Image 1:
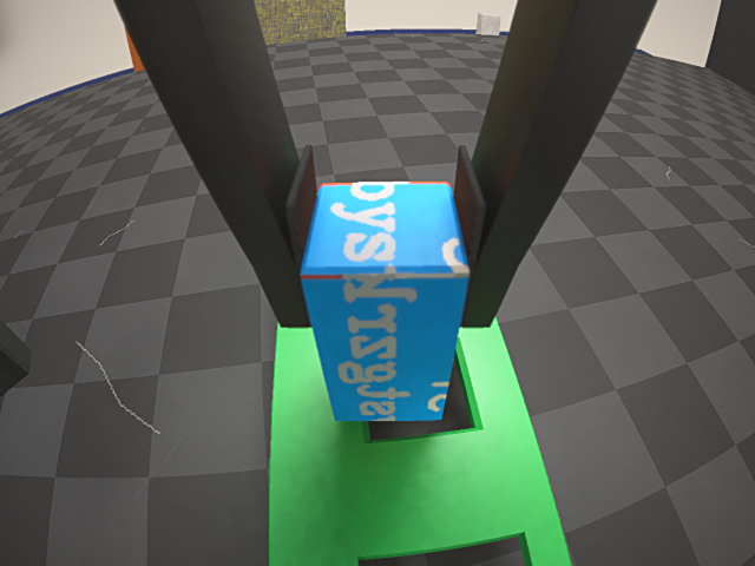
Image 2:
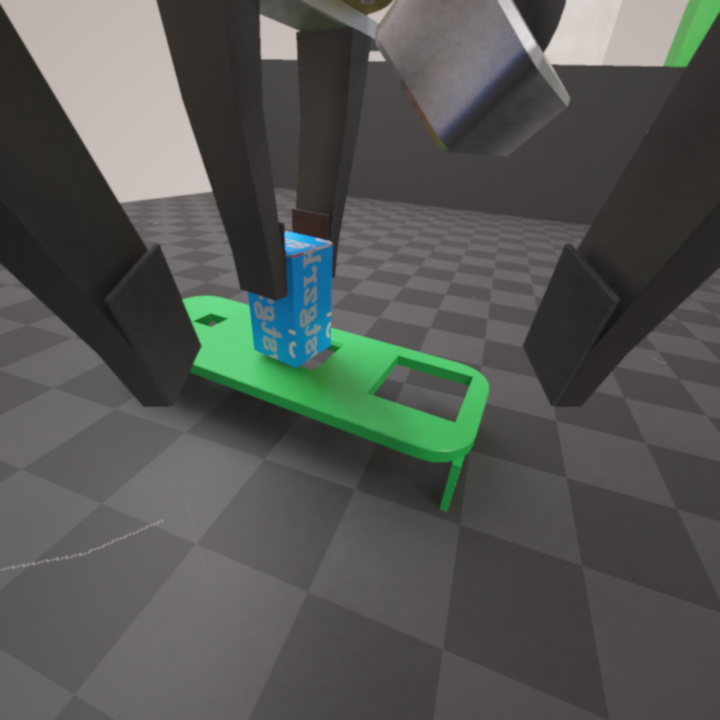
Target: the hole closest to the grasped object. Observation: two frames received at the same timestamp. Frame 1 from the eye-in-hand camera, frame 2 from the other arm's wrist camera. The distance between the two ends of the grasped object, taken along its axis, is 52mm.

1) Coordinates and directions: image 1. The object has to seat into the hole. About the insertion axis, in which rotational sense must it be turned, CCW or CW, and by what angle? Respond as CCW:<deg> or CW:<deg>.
CCW:6

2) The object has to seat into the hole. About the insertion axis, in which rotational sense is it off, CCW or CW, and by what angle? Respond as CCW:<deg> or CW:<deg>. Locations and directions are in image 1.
CW:6

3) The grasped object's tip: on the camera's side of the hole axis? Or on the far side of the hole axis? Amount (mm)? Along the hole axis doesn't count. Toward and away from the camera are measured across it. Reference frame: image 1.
Far side, 0.4 mm

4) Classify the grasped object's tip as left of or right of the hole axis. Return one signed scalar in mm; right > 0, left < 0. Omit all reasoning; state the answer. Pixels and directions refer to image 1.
-7.8

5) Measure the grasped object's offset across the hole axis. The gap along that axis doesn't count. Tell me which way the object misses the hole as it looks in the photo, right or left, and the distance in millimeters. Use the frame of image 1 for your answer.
Left, 7.8 millimeters
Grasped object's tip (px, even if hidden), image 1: x=387, y=378
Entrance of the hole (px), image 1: x=416, y=386
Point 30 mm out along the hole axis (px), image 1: x=424, y=315
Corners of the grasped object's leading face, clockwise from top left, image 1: x=344, y=341, x=431, y=340, x=437, y=418, x=338, y=419
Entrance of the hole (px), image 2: x=305, y=348
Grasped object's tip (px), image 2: x=293, y=348
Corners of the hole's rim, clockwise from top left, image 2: x=266, y=352, x=297, y=331, x=341, y=344, x=313, y=368
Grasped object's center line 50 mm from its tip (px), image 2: x=288, y=246
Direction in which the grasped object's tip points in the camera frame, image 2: [-0.06, 0.84, 0.53]
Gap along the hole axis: 2.9 mm
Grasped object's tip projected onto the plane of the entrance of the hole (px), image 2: x=293, y=353
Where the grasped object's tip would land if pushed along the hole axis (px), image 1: x=387, y=383
